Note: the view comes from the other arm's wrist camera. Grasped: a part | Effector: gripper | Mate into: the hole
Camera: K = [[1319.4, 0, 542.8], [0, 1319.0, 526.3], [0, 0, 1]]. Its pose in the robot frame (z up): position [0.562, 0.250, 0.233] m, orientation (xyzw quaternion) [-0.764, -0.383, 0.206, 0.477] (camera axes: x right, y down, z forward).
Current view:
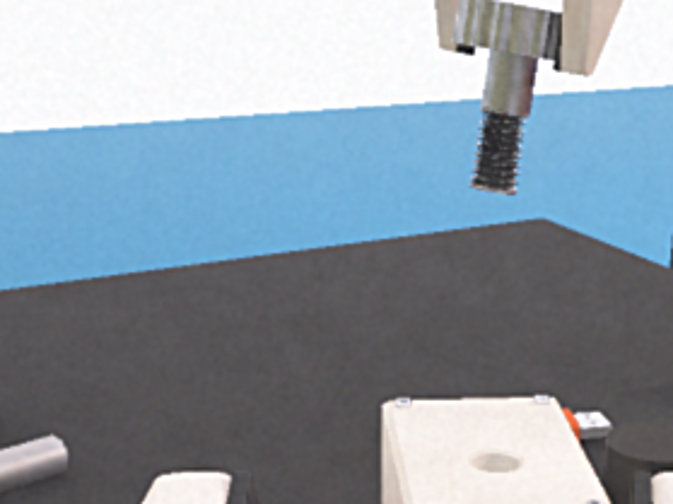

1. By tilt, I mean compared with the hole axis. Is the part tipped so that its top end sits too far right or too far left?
right
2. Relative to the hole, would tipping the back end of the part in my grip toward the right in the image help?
No
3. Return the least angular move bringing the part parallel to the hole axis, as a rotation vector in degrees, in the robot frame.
[11, 2, 0]
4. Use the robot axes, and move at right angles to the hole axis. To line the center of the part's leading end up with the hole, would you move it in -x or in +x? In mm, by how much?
+x, 1.6 mm
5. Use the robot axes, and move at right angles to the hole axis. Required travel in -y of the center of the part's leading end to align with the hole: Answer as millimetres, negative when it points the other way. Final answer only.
-2.8
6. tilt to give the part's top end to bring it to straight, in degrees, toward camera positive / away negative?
+8°
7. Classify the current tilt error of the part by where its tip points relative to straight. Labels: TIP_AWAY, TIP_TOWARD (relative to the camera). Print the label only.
TIP_TOWARD
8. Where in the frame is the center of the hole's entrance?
[496, 460]
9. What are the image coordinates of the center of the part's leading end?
[492, 190]
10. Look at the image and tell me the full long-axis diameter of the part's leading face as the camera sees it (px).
49 px
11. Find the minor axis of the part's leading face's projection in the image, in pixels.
4 px
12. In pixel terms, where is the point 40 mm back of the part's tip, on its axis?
[521, 11]
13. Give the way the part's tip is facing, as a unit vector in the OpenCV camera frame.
[-0.17, 0.93, 0.32]
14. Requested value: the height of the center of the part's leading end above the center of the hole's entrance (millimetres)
70.1 mm
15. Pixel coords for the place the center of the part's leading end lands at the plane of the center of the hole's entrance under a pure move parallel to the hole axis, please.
[483, 460]
